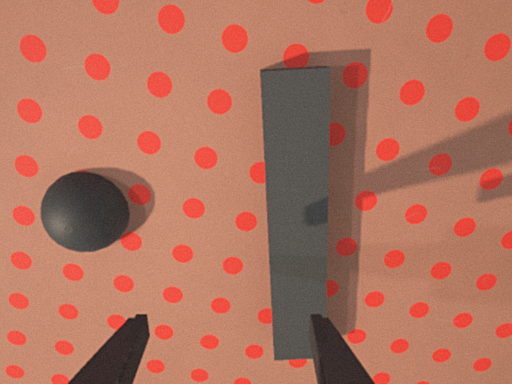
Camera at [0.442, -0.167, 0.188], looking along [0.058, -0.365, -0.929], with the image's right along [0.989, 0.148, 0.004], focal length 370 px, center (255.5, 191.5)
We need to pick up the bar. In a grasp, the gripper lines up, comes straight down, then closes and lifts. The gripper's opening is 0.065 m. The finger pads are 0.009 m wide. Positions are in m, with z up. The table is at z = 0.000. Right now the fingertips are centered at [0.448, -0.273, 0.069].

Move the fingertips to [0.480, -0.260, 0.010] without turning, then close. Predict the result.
It's held firmly, and lifts cleanly.

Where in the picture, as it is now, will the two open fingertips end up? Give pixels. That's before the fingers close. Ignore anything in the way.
[238, 237] and [356, 238]

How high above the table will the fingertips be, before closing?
0.010 m

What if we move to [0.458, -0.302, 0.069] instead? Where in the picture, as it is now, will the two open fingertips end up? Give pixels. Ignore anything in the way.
[169, 380] and [318, 380]

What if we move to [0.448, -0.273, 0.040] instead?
[164, 282] and [300, 283]

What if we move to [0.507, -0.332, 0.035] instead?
[268, 379] and [384, 379]

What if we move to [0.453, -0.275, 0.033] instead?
[179, 280] and [309, 280]

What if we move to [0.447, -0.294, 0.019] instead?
[170, 293] and [287, 293]
